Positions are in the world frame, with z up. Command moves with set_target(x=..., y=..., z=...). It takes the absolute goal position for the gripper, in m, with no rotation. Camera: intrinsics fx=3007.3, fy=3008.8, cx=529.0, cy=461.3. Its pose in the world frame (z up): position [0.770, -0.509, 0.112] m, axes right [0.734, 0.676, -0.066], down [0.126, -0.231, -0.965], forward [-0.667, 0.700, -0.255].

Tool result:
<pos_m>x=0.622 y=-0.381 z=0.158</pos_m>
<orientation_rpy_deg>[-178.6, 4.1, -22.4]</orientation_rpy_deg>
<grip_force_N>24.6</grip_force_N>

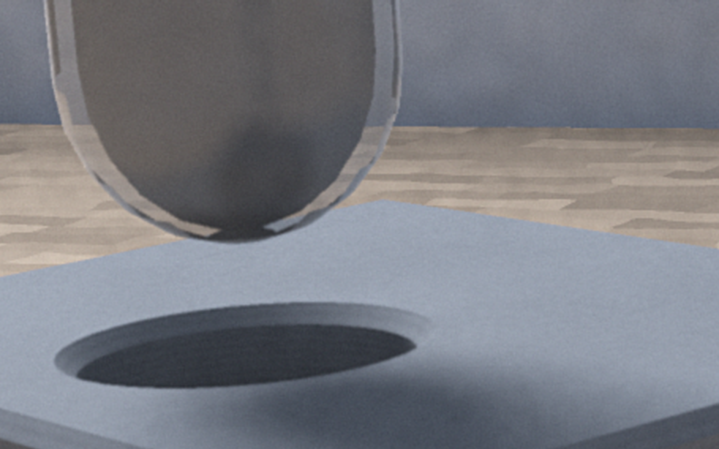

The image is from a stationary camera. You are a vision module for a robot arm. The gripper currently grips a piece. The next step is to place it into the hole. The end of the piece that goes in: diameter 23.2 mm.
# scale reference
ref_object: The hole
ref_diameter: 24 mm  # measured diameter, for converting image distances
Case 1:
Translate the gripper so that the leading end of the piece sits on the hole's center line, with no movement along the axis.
set_target(x=0.618, y=-0.378, z=0.158)
